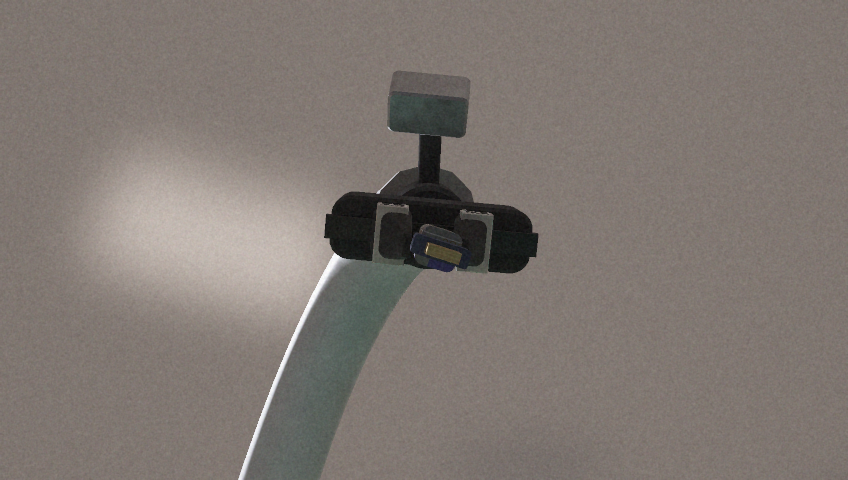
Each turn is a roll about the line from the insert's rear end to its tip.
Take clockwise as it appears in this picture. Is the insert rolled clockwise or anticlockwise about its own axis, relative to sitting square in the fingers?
Clockwise
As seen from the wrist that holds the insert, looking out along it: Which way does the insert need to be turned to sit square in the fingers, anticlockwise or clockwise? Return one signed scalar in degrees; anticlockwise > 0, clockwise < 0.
-13
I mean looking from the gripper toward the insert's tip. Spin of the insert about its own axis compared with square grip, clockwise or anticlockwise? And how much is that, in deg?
Anticlockwise, 13°
